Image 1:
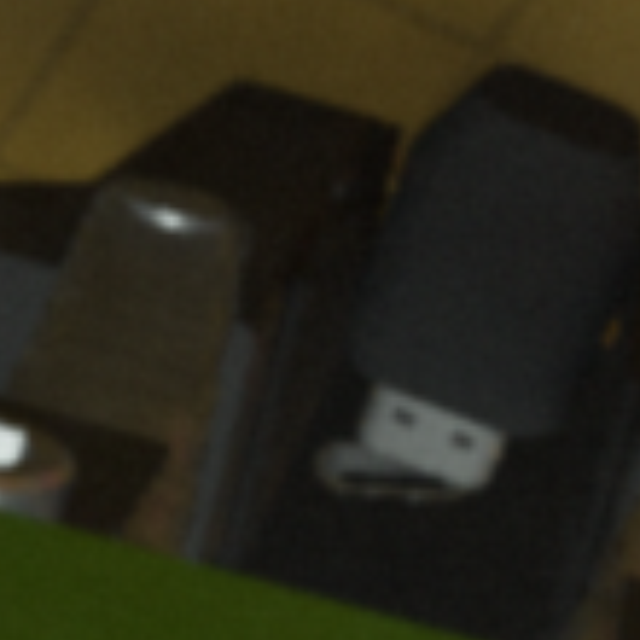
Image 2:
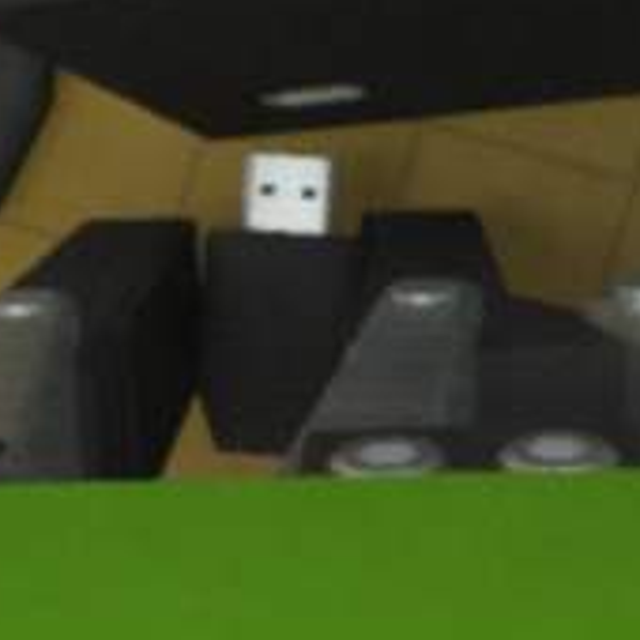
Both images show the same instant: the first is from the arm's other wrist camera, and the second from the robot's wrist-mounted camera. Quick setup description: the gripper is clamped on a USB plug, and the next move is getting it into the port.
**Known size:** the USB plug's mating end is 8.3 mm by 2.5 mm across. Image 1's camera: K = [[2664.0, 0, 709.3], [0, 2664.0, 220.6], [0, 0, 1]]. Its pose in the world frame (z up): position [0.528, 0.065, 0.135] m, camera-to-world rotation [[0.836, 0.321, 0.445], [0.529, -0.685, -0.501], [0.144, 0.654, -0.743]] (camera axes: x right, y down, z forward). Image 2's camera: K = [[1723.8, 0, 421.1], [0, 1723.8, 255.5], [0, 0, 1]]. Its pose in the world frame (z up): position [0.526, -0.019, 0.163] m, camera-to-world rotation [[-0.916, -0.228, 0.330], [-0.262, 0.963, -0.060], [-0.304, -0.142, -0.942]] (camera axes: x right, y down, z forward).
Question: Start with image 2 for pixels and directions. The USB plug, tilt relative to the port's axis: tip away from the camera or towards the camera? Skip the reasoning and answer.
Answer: towards
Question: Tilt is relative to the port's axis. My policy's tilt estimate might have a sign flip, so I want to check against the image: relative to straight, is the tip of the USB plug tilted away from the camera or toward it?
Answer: The tip is tilted toward the camera.
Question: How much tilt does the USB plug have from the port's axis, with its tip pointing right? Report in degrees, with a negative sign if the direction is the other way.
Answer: +5
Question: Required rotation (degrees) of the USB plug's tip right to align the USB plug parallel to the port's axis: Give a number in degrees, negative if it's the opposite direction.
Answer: -5
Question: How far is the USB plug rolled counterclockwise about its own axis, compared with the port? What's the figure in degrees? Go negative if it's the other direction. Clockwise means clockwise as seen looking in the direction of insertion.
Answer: -19
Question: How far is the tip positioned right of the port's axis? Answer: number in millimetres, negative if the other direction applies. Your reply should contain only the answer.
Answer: -2.0
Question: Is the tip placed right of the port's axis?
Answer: no
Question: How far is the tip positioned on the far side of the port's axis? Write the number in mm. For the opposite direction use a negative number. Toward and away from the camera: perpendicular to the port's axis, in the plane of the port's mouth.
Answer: -5.0
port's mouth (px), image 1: (396, 470)
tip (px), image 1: (422, 456)
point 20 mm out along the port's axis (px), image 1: (455, 232)
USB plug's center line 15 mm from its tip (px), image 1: (499, 268)
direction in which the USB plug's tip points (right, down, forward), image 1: [-0.35, 0.76, 0.54]
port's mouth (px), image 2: (313, 96)
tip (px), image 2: (292, 156)
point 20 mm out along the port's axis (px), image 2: (318, 310)
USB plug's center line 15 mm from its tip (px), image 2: (279, 324)
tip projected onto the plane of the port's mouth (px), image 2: (290, 82)
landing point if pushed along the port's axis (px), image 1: (402, 533)
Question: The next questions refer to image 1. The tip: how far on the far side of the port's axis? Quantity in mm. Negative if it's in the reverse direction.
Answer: -5.2
